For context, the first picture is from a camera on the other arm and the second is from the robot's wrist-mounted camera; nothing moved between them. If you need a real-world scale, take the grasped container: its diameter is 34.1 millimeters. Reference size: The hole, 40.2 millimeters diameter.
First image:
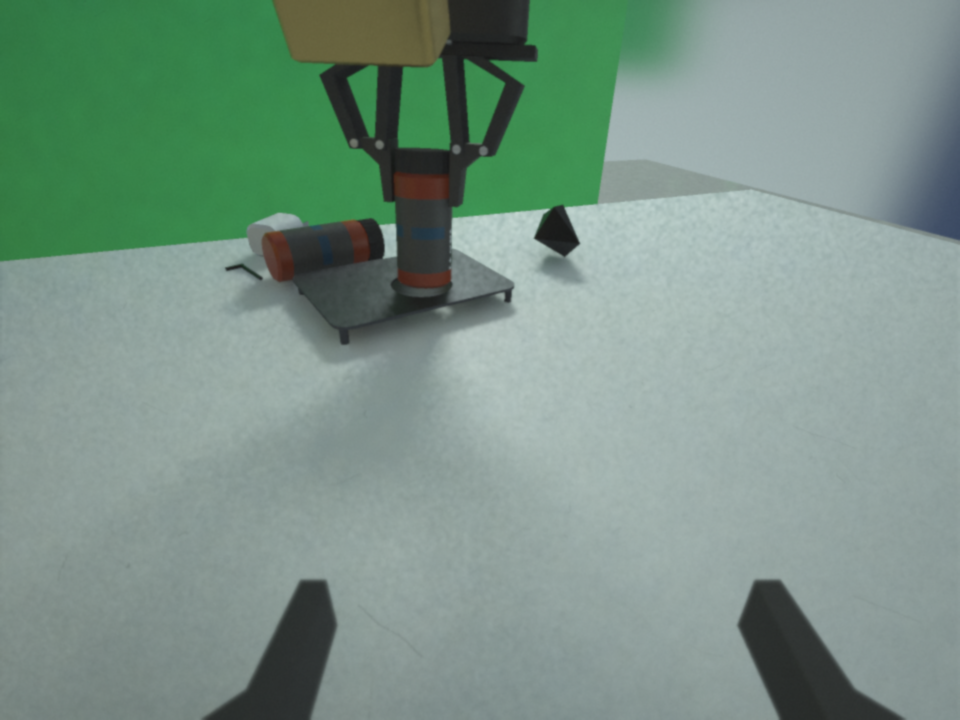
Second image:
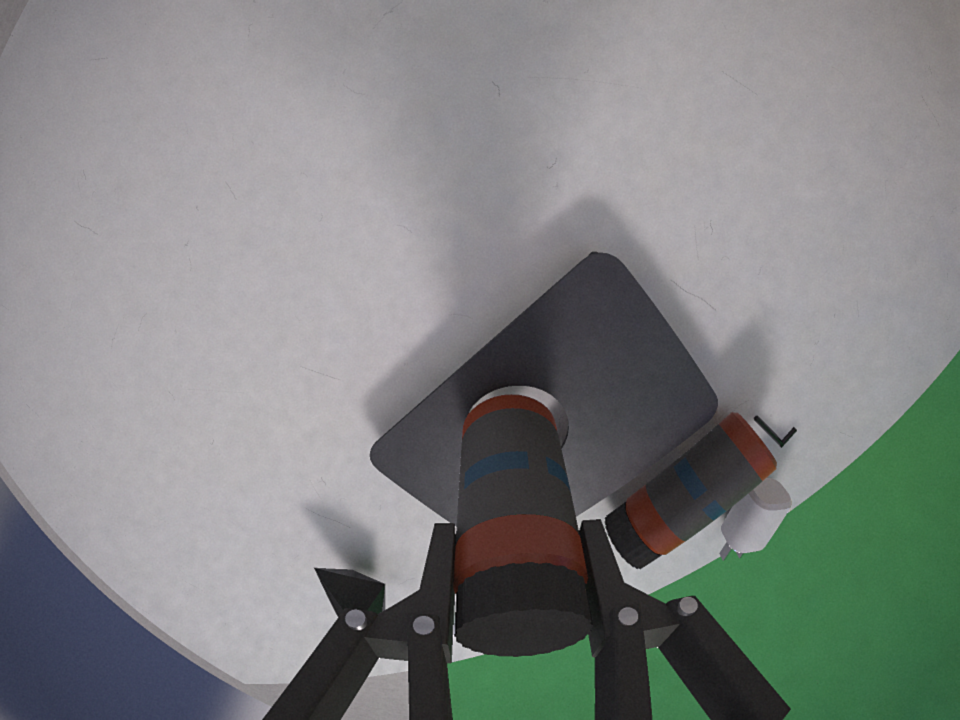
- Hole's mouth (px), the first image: (421, 284)
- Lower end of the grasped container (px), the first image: (424, 281)
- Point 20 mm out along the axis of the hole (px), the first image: (421, 254)
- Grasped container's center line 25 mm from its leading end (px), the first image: (424, 242)
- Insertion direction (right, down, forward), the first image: [-0.05, 0.86, 0.51]
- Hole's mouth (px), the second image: (516, 432)
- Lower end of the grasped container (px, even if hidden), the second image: (509, 429)
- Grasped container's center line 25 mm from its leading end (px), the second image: (513, 478)
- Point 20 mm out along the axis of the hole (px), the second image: (520, 465)
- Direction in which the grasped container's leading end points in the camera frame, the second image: [0.00, -0.48, 0.88]
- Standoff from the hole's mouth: 3.8 mm
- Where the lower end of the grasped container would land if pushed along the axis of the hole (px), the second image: (508, 423)
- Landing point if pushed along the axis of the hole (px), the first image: (424, 286)
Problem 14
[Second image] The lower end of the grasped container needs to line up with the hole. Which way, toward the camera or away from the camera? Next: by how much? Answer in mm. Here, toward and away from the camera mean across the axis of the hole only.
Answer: 4.3 mm away
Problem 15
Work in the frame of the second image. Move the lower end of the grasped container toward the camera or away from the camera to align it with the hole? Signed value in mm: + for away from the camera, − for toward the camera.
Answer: 4.3
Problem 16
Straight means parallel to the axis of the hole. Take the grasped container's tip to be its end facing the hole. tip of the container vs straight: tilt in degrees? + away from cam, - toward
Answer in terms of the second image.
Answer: -6°
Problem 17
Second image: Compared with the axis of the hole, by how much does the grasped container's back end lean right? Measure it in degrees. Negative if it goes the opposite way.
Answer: 0
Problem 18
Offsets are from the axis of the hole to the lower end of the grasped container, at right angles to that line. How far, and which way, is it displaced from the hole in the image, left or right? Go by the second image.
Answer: 2.7 mm left
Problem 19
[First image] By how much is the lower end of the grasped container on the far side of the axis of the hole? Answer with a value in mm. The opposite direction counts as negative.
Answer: -4.7
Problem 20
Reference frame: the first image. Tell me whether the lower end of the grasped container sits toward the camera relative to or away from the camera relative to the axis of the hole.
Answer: Toward
